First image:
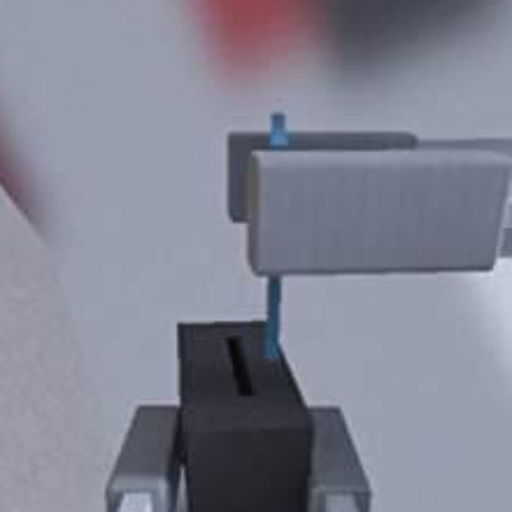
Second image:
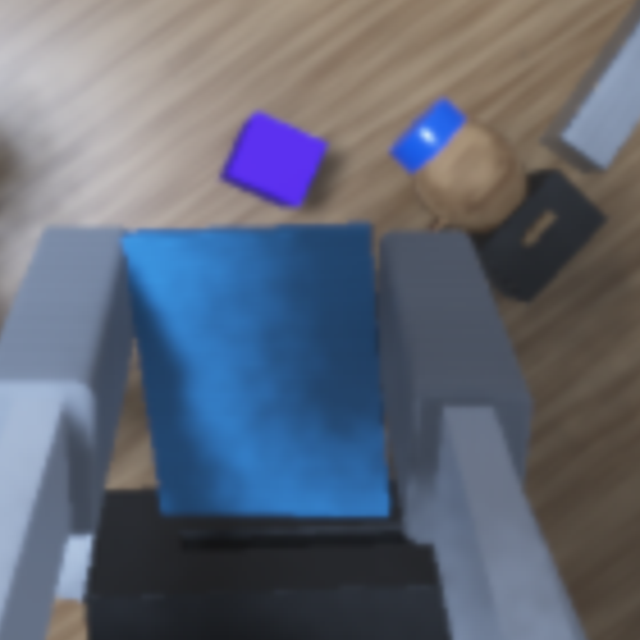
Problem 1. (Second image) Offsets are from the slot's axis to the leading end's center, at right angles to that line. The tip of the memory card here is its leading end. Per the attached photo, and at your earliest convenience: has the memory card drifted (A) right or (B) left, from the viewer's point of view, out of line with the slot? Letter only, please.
B
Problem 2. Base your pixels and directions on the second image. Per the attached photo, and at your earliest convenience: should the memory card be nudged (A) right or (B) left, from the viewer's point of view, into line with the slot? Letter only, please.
A
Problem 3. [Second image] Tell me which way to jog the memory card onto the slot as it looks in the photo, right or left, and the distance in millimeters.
Right, 1.9 millimeters
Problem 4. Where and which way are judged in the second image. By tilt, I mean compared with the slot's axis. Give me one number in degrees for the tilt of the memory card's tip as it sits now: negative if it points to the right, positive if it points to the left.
-4°
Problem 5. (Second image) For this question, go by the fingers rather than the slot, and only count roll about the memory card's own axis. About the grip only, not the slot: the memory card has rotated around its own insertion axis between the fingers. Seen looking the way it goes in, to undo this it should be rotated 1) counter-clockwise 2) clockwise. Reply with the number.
1
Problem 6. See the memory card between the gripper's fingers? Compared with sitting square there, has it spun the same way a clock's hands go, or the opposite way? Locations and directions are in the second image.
It has spun the same way as a clock's hands, by 8°.
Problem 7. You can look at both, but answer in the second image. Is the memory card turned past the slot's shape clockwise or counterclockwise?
clockwise
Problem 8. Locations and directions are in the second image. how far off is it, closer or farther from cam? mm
closer, 5.5 mm
